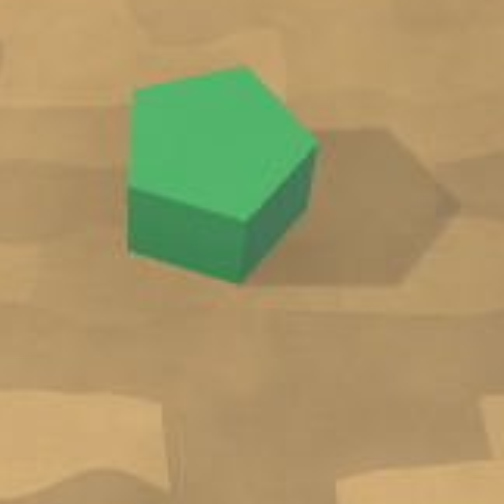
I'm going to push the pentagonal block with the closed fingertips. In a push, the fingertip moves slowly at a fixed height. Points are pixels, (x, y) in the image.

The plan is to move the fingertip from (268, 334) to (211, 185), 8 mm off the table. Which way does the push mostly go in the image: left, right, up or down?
up

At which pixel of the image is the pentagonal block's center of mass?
(211, 173)

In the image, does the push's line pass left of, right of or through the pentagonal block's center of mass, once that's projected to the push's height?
Through it

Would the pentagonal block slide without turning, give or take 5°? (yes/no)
yes
